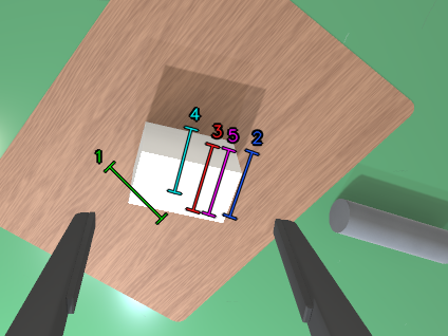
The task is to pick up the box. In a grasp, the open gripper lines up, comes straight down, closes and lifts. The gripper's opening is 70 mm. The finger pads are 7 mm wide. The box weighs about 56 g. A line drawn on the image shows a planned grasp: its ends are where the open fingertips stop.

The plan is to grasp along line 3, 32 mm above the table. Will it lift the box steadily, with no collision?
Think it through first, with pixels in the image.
Open fingertips: (193, 210) and (212, 145)
Way in: clear.
The fingers overlap it by 19 mm from their tips.
Width at the pads: 52 mm
Once gripped, the pads press on it head-on.
Weight: about 56 g
Center of mass: (183, 170), 17 mm horizontally from the middle of where it's gripped
The pads can hold that.
Answer: Yes
